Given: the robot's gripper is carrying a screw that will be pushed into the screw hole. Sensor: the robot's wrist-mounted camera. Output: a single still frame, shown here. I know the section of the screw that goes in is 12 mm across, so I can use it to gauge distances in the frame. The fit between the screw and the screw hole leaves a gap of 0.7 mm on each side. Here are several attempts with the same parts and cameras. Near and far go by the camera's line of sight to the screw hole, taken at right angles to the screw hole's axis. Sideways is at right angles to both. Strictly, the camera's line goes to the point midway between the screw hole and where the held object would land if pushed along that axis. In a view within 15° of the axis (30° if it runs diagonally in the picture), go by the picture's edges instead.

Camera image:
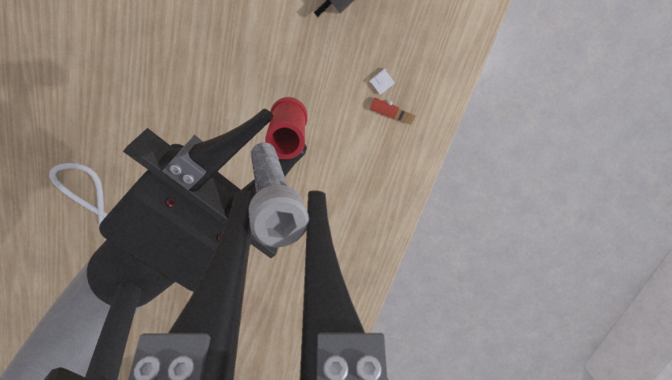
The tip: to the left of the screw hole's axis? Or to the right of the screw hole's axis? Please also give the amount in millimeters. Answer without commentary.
8.5 mm left
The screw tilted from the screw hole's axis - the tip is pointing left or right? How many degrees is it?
10° left
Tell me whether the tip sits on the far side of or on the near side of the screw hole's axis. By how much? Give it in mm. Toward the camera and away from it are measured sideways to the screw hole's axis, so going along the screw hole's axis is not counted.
7.7 mm to the far side
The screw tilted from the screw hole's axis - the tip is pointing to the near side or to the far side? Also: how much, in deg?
3° to the far side
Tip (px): (263, 153)

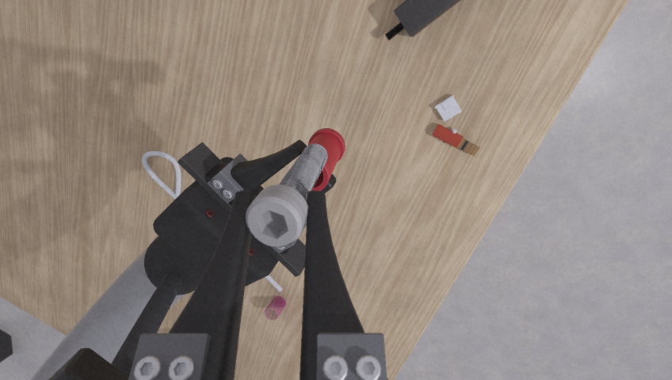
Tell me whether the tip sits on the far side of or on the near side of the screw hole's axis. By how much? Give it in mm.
11.2 mm to the near side
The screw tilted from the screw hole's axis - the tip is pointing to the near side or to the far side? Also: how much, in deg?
1° to the far side
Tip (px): (315, 155)

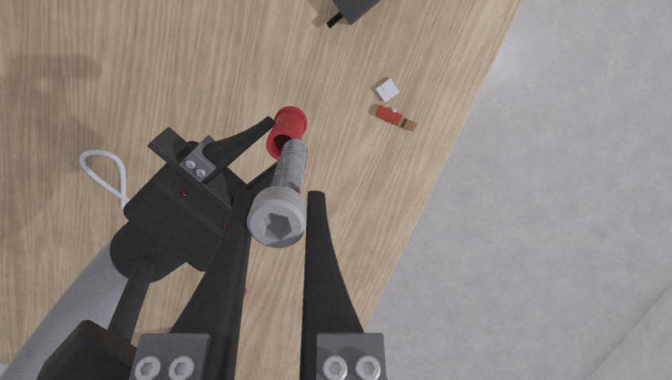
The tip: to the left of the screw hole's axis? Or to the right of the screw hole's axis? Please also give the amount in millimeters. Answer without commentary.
6.7 mm right
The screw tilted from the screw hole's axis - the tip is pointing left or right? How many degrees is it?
0°
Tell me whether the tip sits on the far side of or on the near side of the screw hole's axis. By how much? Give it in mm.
10.9 mm to the near side
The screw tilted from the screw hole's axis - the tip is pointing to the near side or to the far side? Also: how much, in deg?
1° to the near side
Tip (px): (295, 150)

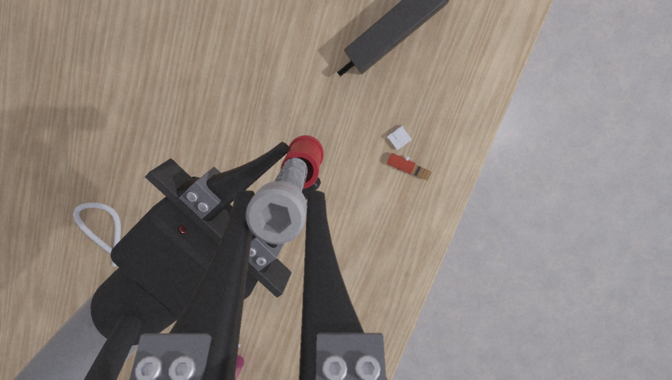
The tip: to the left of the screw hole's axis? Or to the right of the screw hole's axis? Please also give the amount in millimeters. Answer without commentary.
2.0 mm left
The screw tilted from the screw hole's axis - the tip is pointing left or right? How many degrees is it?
0°
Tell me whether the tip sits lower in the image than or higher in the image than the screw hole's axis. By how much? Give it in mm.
0.7 mm higher
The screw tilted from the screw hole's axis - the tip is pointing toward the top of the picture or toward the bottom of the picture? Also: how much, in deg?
0°
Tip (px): (295, 169)
